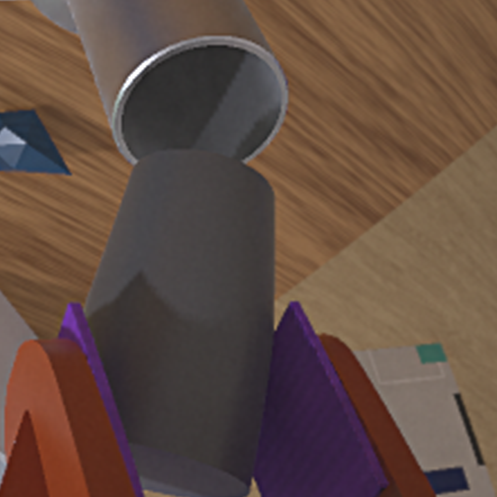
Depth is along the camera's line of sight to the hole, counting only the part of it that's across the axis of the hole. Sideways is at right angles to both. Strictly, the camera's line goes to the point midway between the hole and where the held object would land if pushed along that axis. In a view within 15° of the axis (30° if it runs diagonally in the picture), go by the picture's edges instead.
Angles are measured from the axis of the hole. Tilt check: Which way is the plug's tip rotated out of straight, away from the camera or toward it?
The tip is rotated 9.7° toward the camera.
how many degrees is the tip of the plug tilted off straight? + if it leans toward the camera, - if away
+9.7°
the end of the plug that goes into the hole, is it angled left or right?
right
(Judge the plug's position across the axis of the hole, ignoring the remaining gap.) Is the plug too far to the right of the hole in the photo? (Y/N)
N
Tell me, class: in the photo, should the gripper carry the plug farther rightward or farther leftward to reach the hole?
It should carry it farther rightward.
